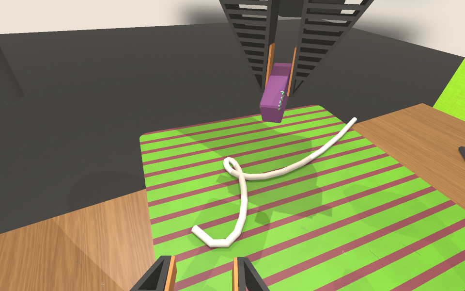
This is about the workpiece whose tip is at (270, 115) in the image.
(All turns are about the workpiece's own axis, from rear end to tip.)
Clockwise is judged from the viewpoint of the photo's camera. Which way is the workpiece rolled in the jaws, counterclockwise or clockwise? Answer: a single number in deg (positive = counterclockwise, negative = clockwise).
6
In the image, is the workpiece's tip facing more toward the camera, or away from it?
Toward
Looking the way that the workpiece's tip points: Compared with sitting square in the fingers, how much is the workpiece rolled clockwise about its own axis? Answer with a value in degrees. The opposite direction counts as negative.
6
